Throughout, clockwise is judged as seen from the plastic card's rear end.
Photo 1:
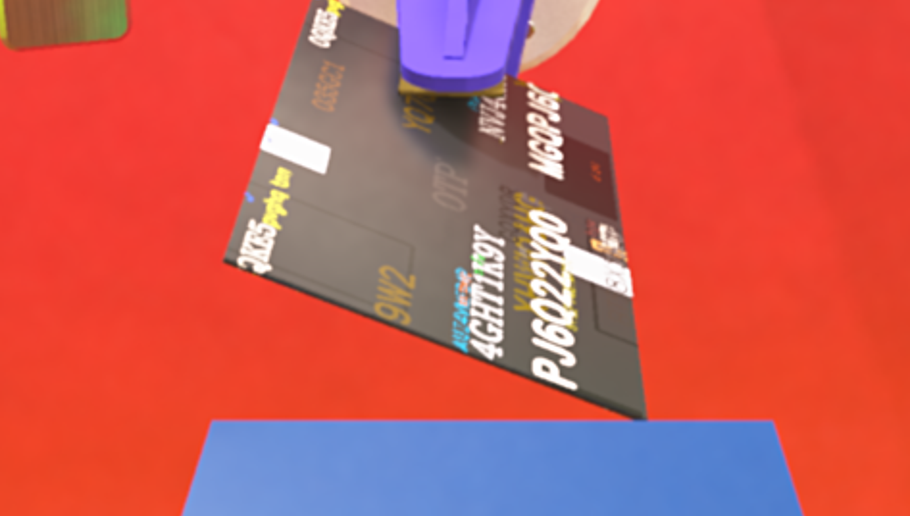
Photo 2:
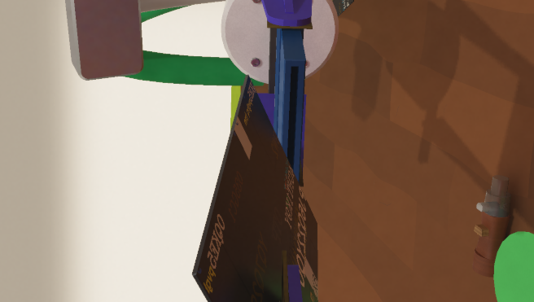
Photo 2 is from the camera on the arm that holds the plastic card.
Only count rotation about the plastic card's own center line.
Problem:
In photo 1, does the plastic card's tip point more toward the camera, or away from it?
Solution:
Toward
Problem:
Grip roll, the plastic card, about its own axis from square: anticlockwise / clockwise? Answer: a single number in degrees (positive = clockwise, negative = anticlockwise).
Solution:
-23
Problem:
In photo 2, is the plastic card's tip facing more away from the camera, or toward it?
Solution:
Away
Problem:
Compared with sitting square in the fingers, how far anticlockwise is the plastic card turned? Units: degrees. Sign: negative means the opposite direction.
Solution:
23
